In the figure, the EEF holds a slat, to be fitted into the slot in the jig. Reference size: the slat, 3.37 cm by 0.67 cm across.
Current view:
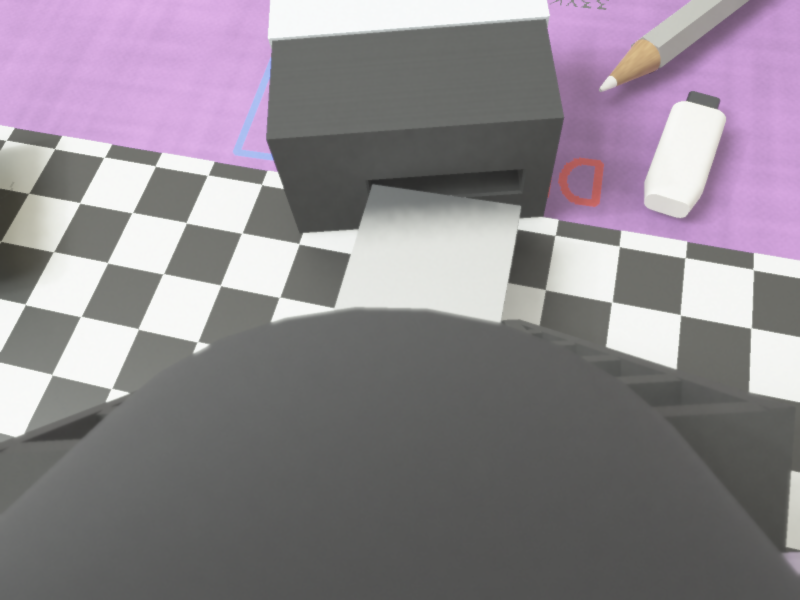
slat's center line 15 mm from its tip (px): (432, 258)
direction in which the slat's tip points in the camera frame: [0.22, -0.86, 0.46]
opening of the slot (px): (445, 186)
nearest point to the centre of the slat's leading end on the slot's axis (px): (447, 206)

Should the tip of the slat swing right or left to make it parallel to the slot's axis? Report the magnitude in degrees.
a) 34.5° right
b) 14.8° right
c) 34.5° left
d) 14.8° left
d

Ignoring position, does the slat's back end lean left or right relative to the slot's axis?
left
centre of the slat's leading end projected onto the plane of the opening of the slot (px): (444, 184)

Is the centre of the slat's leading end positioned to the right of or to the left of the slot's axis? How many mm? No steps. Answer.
0.3 mm left

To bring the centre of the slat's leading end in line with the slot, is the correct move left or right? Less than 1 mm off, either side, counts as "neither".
neither
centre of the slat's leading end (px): (445, 203)
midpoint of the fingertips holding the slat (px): (403, 360)
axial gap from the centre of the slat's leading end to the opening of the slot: 5.4 mm
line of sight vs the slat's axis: 54.2°
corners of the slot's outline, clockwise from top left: (367, 181), (523, 170), (520, 192), (371, 202)

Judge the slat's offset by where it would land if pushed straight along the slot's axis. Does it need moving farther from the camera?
Yes.

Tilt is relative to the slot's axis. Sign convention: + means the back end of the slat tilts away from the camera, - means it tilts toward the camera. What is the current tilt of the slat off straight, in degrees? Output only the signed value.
-2.6

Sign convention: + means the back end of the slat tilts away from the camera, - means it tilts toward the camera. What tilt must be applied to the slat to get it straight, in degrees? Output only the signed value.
+2.6
